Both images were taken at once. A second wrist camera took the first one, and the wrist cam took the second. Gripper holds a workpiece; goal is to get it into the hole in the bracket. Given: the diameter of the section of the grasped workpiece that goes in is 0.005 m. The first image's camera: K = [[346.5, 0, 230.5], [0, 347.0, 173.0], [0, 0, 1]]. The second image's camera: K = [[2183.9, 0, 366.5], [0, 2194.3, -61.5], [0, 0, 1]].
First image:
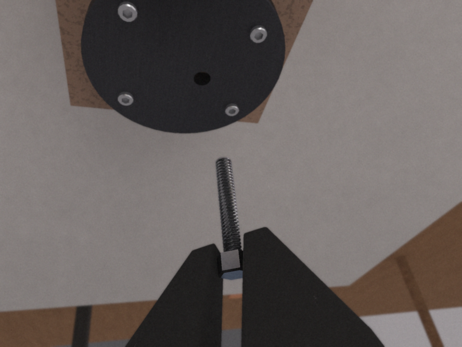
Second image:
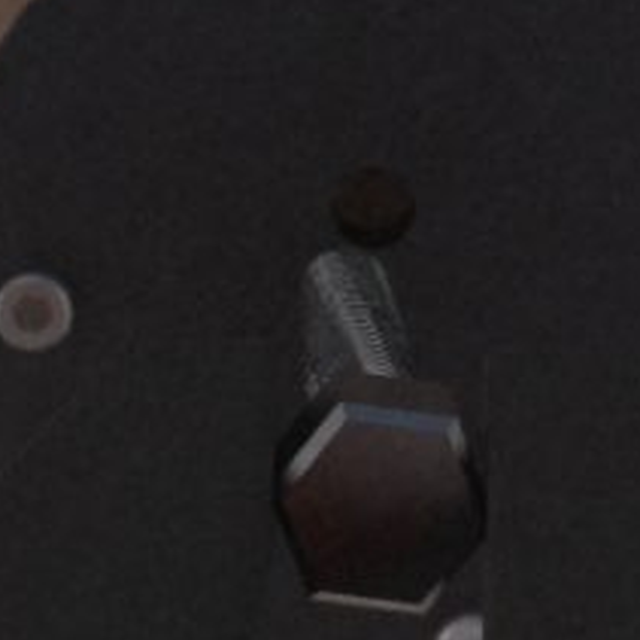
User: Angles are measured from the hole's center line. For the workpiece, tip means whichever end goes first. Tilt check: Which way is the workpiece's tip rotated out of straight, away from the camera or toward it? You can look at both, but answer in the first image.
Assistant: The tip is rotated 2° toward the camera.
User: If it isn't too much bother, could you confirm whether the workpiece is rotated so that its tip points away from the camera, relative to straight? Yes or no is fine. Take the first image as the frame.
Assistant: No
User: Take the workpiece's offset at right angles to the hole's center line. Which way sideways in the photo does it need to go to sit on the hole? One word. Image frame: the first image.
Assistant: left
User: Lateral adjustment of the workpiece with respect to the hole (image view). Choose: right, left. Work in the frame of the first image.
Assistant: Left
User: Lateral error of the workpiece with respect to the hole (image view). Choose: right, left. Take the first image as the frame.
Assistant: Right
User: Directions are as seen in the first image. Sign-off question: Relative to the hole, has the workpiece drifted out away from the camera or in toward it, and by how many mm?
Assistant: Out away from the camera, 2.7 mm
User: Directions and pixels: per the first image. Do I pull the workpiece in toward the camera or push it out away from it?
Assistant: Pull it in toward the camera, 2.7 mm.
